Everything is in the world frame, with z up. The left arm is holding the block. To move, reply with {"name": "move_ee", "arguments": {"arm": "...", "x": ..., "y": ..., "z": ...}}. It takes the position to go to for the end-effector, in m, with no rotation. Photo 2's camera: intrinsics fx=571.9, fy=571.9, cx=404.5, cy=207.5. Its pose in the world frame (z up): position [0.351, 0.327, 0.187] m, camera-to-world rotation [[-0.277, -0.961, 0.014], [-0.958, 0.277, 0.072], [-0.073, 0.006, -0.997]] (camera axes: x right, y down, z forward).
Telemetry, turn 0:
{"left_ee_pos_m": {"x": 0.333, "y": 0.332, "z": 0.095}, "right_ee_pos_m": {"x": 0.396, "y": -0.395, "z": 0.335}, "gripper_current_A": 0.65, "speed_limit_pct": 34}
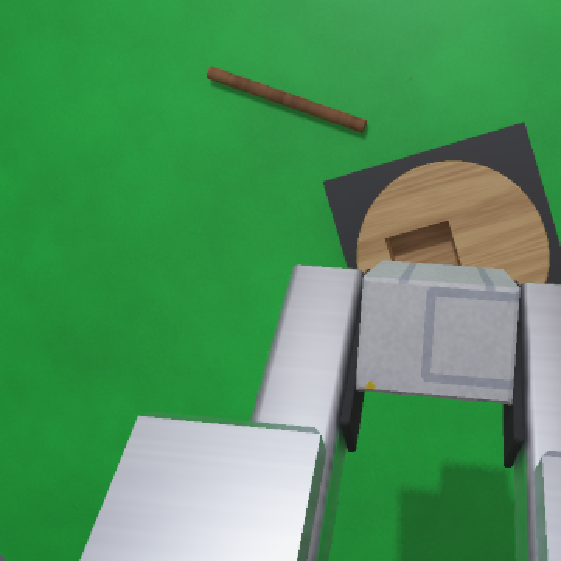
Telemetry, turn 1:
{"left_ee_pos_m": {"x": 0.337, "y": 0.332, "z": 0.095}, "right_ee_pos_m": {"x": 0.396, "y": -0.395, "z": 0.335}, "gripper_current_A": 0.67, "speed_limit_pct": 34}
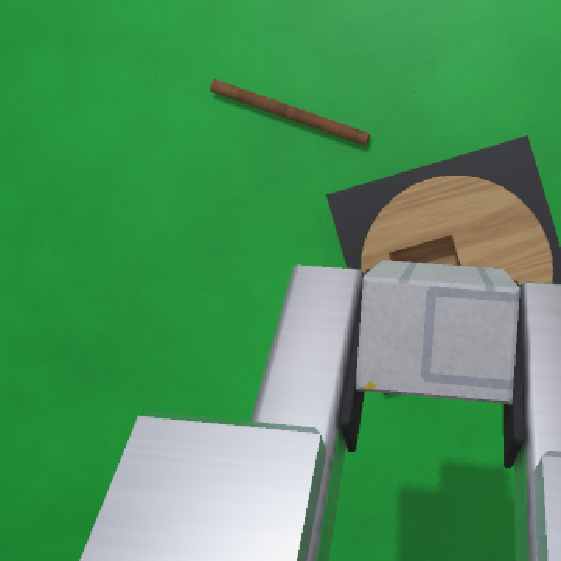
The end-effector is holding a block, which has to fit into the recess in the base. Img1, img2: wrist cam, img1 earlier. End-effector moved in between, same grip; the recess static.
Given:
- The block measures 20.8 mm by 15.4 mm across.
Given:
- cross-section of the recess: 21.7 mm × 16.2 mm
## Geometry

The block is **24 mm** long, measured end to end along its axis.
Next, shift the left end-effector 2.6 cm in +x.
{"name": "move_ee", "arguments": {"arm": "left", "x": 0.363, "y": 0.332, "z": 0.095}}
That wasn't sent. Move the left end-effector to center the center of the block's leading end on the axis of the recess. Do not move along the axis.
{"name": "move_ee", "arguments": {"arm": "left", "x": 0.336, "y": 0.338, "z": 0.095}}
